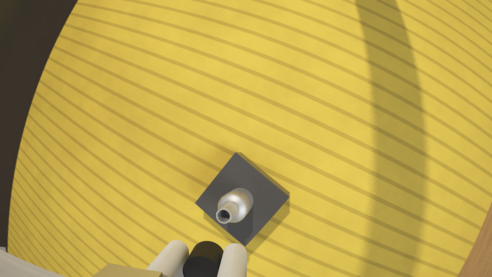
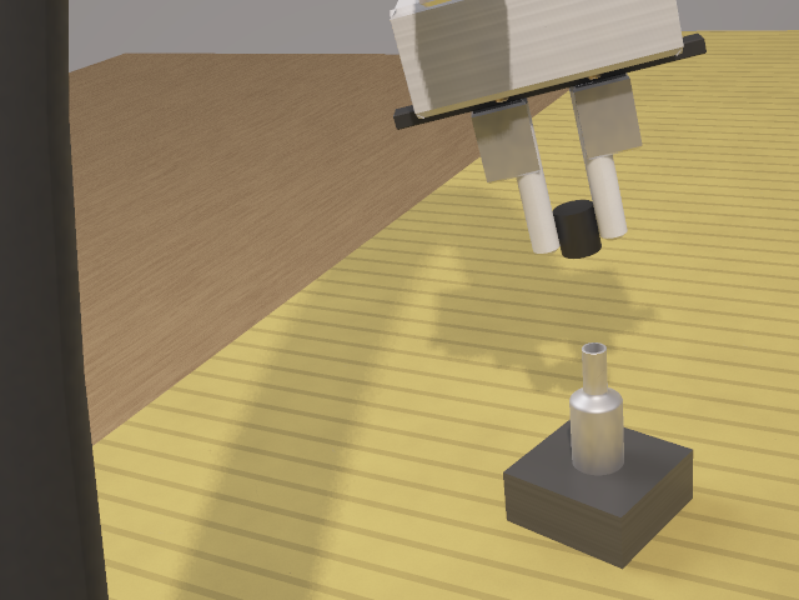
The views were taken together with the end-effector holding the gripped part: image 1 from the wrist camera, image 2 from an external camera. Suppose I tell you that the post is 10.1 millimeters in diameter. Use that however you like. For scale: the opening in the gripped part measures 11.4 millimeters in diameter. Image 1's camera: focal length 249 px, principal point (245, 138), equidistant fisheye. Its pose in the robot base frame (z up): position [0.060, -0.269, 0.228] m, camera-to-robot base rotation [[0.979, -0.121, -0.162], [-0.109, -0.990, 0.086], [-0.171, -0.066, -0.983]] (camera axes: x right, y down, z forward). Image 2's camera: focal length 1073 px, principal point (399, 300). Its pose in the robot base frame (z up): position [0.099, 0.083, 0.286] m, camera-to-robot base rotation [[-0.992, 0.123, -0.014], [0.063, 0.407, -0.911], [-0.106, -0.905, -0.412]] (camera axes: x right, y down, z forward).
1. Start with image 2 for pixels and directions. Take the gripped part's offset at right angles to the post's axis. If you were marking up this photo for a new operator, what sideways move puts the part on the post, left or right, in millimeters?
Right, 3.4 mm
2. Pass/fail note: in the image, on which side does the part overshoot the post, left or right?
Left
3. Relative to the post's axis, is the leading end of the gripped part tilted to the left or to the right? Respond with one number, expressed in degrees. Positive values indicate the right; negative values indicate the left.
9
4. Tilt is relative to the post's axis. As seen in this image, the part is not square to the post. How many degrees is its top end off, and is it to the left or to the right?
9 degrees, to the left
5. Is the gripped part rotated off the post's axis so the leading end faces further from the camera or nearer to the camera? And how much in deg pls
0°
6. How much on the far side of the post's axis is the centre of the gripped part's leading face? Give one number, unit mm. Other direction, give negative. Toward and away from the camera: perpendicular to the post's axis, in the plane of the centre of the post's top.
10.9
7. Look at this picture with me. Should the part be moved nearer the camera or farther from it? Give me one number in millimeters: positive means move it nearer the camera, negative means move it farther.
+10.9 mm
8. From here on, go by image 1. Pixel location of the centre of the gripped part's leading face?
(208, 255)
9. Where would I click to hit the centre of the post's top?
(223, 216)
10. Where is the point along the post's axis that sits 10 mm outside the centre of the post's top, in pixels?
(219, 220)
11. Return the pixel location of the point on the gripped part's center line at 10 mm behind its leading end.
(204, 264)
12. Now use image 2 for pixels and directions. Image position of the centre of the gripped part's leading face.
(581, 250)
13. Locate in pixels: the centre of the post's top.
(594, 348)
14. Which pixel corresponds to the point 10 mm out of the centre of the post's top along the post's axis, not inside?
(593, 326)
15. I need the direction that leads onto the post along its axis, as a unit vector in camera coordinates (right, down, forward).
[0.11, 0.90, 0.41]
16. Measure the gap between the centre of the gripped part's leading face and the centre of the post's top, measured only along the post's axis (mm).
38.6
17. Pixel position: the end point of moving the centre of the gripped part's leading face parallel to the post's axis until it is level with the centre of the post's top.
(585, 336)
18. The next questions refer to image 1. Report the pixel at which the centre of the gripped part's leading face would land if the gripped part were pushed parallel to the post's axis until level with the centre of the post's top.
(227, 233)
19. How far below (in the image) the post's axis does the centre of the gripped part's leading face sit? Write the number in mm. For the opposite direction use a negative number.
11.1
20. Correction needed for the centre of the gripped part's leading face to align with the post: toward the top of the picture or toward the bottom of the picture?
Up
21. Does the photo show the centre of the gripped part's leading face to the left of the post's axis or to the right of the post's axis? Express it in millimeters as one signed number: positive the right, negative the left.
2.3
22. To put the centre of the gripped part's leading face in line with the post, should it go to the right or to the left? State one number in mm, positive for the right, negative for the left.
-2.3
